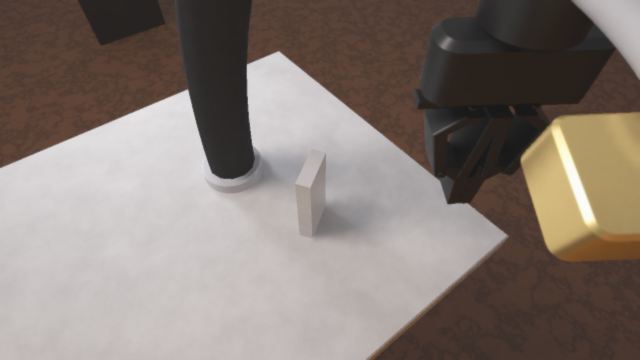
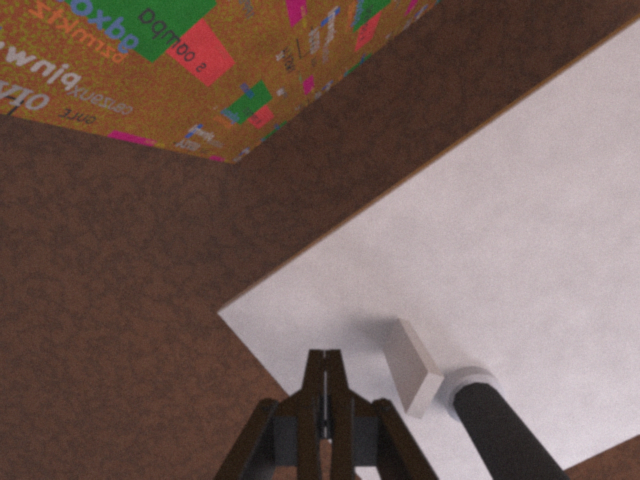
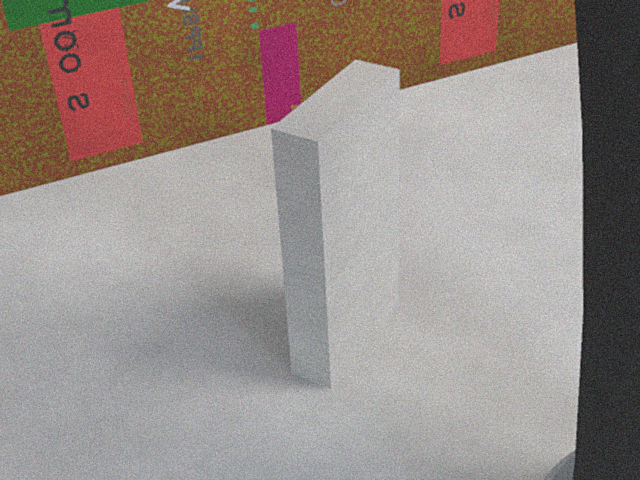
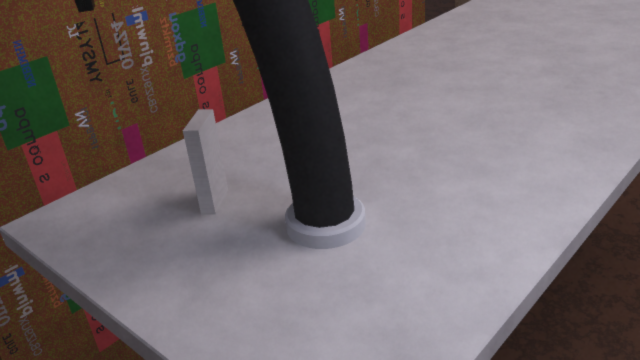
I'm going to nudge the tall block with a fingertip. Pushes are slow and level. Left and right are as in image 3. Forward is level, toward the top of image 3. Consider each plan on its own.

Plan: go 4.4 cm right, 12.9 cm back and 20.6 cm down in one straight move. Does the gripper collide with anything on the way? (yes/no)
yes

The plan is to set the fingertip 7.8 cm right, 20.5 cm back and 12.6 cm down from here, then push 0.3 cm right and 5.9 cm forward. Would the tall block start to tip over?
Yes

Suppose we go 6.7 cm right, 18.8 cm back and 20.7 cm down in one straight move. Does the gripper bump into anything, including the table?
Yes.

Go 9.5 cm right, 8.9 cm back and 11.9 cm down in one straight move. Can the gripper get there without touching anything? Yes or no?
Yes

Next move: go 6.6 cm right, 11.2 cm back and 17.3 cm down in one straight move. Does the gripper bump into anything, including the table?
Yes.
